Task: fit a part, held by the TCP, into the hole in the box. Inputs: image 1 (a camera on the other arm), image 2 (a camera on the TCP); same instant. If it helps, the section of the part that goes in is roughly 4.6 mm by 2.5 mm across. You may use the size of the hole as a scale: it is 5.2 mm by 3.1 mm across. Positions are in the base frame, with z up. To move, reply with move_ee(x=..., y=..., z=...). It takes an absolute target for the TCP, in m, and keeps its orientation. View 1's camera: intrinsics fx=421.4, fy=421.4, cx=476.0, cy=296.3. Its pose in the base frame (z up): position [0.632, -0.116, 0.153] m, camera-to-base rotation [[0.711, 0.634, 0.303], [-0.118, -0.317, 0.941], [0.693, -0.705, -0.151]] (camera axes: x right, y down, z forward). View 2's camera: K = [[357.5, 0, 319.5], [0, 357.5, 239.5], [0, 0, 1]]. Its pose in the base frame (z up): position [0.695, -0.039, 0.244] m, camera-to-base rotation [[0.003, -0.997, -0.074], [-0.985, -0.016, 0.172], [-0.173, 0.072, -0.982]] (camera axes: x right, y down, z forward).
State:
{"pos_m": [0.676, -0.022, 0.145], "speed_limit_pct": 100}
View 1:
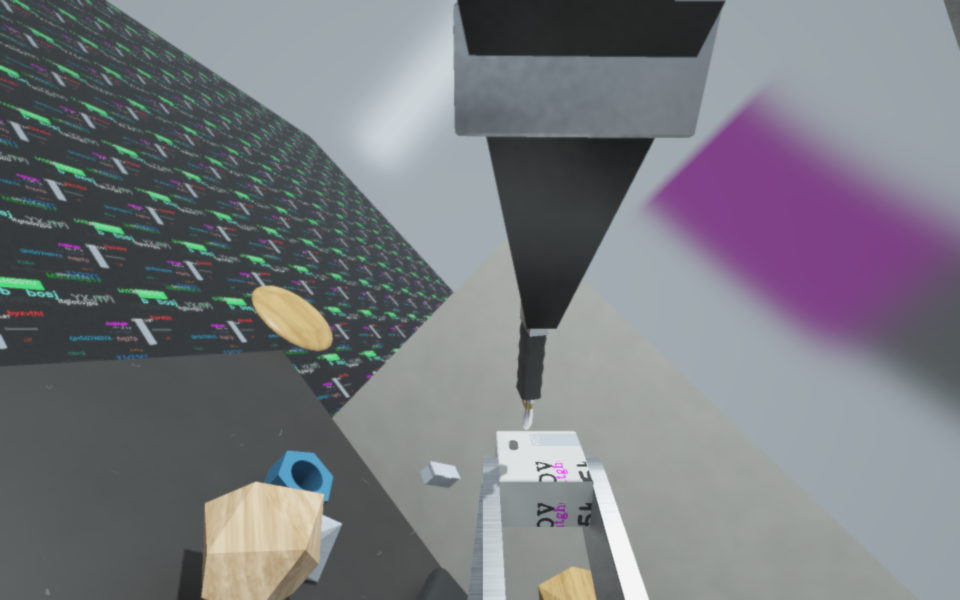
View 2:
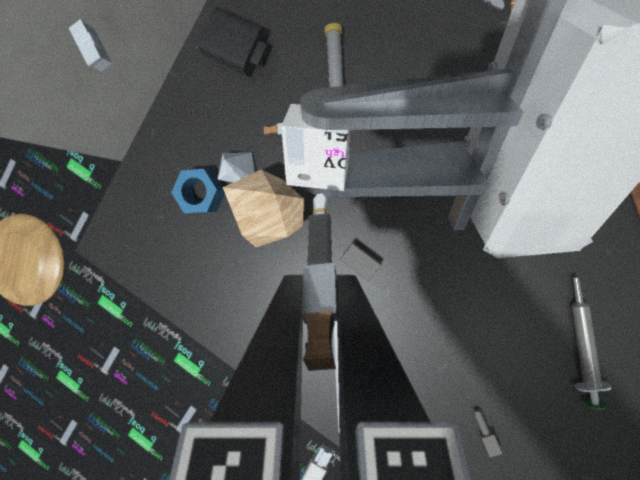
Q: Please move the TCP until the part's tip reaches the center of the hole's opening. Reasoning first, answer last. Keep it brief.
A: Now at [0.676, -0.022, 0.145]
Move by [0.007, 0.008, -0.010]
x: 0.676 + 0.007 = 0.683
y: -0.022 + 0.008 = -0.014
z: 0.145 - 0.010 = 0.135
So: move_ee(x=0.683, y=-0.014, z=0.135)
